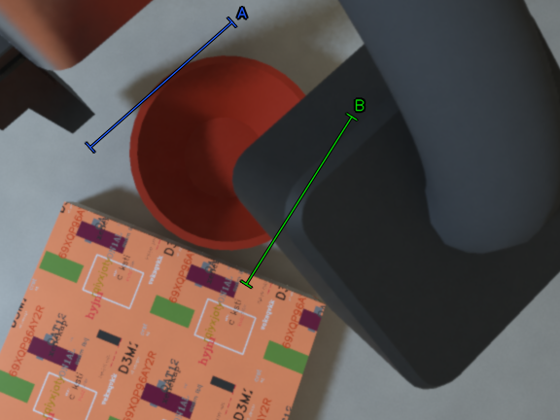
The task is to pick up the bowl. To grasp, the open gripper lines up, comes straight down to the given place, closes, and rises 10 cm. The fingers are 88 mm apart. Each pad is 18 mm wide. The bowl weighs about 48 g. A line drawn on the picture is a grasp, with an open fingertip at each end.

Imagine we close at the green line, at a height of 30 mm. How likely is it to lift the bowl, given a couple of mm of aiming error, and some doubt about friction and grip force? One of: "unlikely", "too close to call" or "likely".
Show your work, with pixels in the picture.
Open fingertips: (246, 284) and (351, 116)
Way in: clear.
The fingers overlap it by 3 mm from their tips.
They meet a corner or a slope.
That's too steep for friction to hold.
Answer: unlikely
